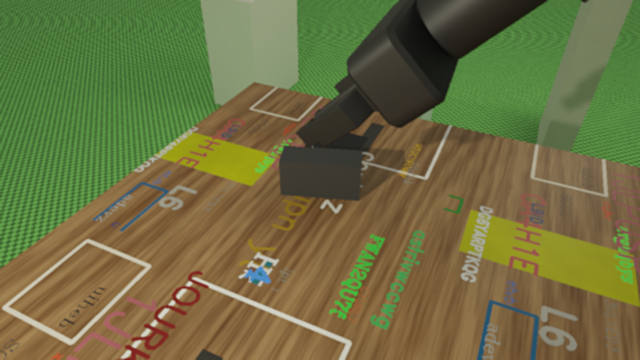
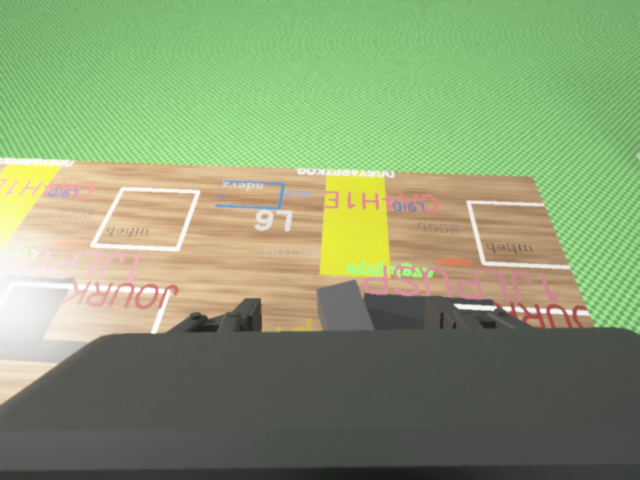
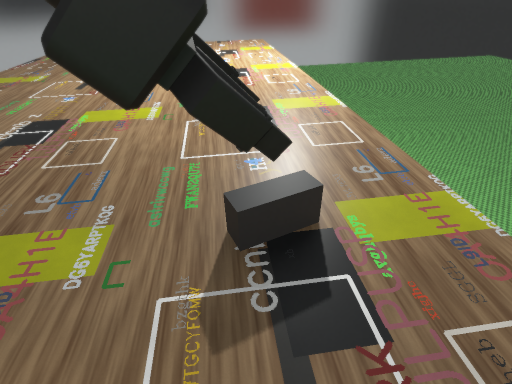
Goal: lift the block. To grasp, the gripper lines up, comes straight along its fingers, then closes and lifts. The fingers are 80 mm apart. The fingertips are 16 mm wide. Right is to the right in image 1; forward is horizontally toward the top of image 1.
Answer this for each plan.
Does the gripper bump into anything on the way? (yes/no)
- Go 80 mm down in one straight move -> no
